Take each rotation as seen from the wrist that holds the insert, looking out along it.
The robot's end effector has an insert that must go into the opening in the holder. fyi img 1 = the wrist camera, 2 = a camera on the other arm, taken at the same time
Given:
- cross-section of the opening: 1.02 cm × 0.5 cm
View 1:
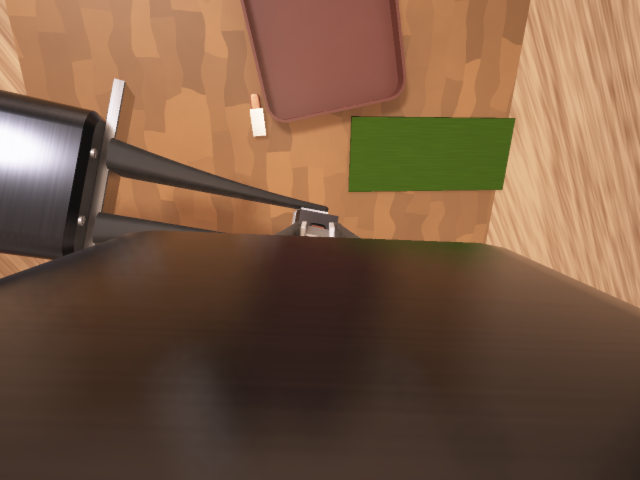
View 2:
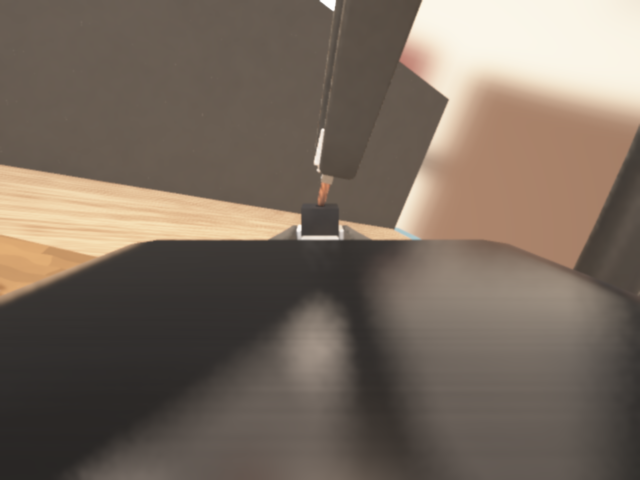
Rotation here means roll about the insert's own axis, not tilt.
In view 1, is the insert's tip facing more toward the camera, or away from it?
away
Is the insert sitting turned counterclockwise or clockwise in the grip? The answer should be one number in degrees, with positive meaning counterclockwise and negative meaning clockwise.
-10
